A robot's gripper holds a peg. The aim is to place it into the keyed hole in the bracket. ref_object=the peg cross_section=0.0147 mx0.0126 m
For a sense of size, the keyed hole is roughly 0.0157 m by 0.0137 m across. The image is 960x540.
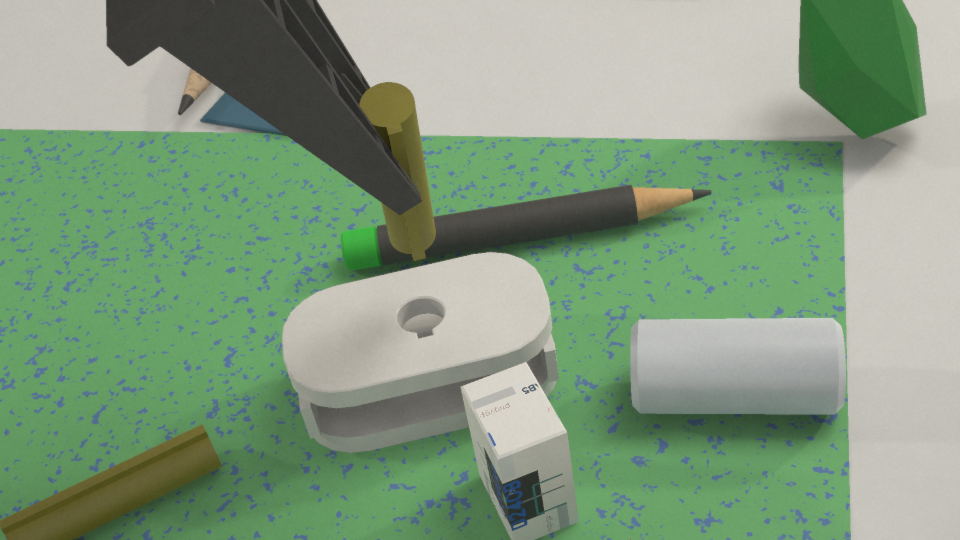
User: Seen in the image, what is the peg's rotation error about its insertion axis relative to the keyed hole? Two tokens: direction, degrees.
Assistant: anticlockwise 3

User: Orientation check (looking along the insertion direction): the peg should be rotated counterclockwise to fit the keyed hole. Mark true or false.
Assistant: False

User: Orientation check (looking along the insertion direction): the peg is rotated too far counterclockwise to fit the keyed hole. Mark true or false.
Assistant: True

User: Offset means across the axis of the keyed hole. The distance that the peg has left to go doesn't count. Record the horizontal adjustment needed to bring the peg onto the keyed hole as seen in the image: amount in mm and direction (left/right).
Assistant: 2.8 mm left

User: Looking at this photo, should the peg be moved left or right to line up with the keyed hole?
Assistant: It should be moved left.

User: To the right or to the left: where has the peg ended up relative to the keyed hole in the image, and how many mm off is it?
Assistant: To the right, 2.8 mm

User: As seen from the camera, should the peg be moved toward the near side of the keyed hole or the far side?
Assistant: near

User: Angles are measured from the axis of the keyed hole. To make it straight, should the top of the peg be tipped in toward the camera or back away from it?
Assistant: It should be tipped 19 degrees back away from the camera.
